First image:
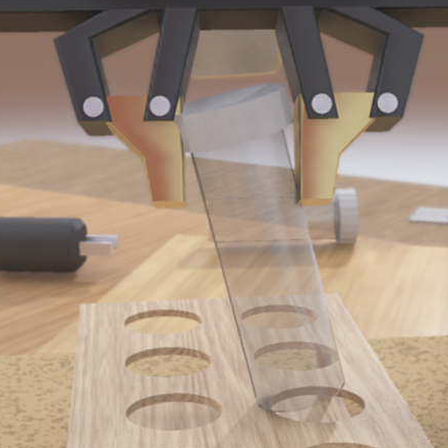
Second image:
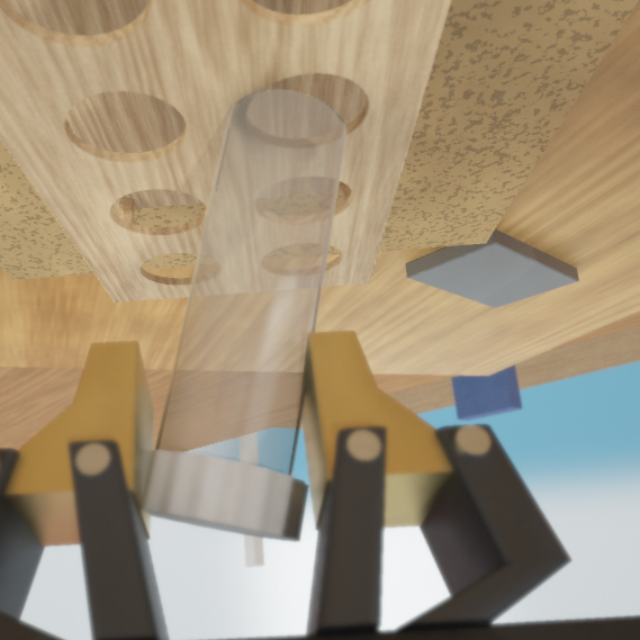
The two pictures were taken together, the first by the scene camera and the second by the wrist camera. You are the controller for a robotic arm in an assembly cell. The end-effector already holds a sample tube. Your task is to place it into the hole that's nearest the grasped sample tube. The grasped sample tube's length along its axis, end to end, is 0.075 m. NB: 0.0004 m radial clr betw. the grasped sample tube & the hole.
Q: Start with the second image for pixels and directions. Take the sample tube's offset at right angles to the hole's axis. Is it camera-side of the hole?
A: Yes.
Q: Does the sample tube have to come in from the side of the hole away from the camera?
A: No
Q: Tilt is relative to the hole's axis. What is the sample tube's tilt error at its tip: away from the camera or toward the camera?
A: The tip is off by 2° away from the camera.
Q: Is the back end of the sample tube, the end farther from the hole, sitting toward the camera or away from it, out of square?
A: Toward the camera
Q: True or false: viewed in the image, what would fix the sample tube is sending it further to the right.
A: True
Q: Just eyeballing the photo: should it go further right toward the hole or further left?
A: It should go further right.
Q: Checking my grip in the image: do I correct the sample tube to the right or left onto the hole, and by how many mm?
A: Right, 4 mm
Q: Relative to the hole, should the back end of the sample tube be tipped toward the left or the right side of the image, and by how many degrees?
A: Toward the right side, 13 degrees
